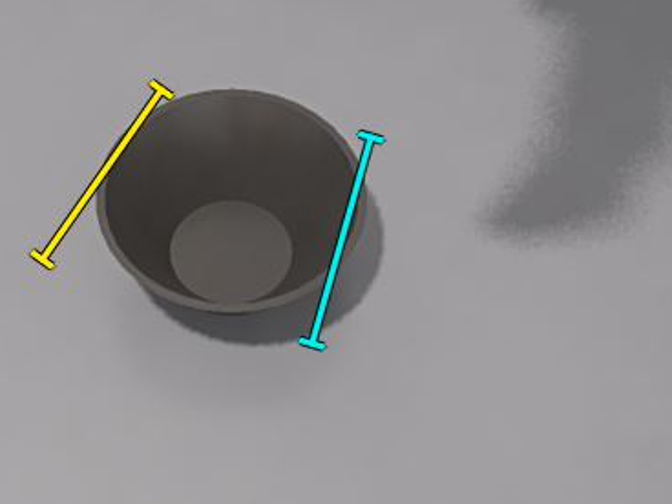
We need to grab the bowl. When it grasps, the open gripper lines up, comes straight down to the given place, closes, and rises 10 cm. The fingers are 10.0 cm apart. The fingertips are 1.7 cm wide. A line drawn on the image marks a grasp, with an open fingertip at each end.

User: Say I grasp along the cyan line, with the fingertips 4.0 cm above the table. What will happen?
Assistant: It slips out as the fingers close.
